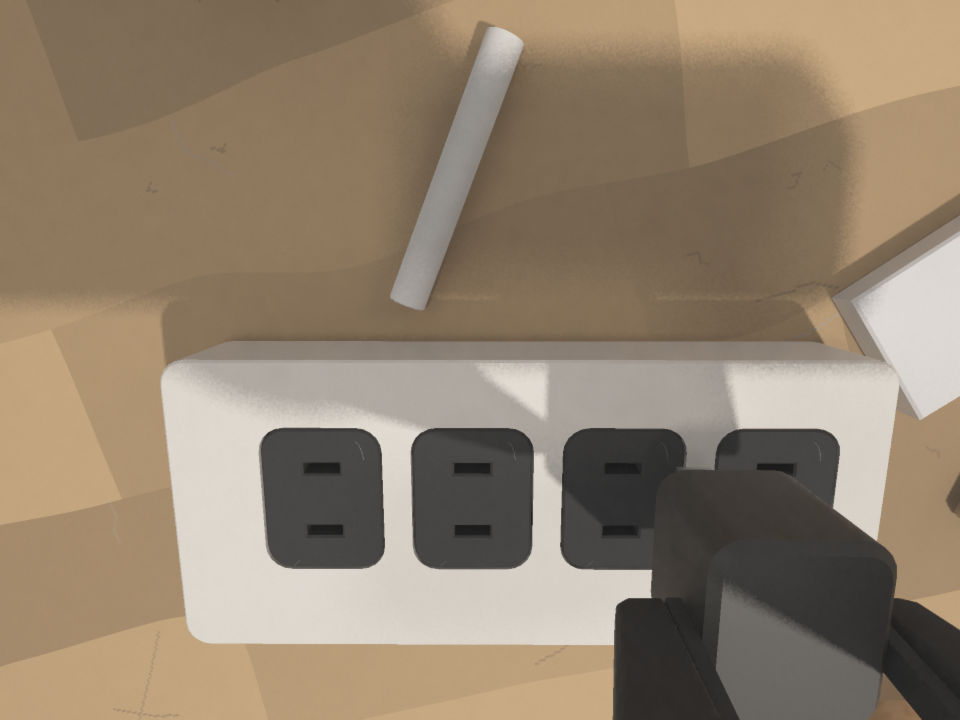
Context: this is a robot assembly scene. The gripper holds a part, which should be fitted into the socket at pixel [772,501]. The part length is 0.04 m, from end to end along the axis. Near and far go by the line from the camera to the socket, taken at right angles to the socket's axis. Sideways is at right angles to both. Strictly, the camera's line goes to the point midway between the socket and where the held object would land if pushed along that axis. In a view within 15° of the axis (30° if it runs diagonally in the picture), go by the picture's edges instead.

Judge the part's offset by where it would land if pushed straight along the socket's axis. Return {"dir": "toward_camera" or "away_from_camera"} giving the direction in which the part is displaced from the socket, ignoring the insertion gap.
{"dir": "toward_camera"}
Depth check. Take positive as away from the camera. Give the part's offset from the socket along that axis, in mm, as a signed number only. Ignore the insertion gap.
-11.6
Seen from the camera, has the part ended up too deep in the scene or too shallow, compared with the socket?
Too shallow
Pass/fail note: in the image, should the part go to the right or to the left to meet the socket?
To the right
